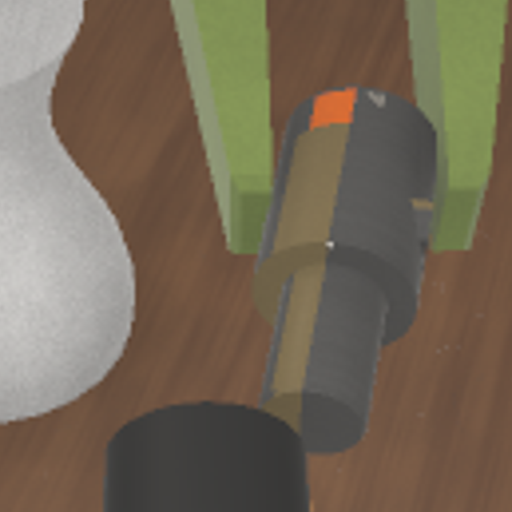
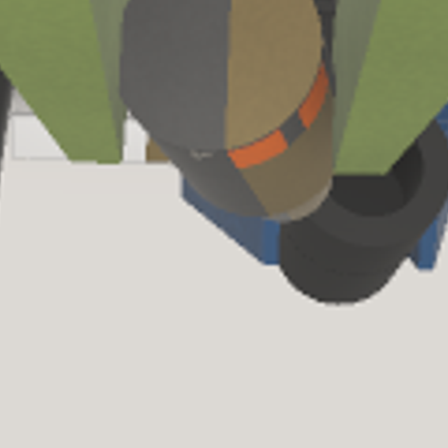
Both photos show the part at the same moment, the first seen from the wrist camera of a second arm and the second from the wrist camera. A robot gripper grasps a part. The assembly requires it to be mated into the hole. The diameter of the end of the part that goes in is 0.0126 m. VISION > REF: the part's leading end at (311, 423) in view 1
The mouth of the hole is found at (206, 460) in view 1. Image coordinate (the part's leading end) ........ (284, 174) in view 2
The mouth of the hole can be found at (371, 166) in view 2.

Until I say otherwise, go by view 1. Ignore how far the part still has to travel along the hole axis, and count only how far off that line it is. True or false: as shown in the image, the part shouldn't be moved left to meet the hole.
False

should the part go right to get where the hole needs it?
no

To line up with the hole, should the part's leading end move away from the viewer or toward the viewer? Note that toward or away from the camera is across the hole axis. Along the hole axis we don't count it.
Toward

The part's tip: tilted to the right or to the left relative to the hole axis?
Left

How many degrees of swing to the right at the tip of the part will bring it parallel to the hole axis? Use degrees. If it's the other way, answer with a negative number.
12
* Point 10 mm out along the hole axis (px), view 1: (204, 386)
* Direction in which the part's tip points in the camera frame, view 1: [-0.15, 0.84, -0.51]
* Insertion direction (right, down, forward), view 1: [0.05, 0.86, -0.51]
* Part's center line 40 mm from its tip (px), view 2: (223, 62)
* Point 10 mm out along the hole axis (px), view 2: (381, 144)
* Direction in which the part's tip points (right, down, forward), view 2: [0.18, 0.21, 0.96]
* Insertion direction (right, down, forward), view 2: [-0.02, 0.21, 0.98]
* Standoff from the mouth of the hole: 7.1 mm
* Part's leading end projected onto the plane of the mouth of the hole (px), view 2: (281, 189)
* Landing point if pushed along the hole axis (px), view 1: (314, 476)
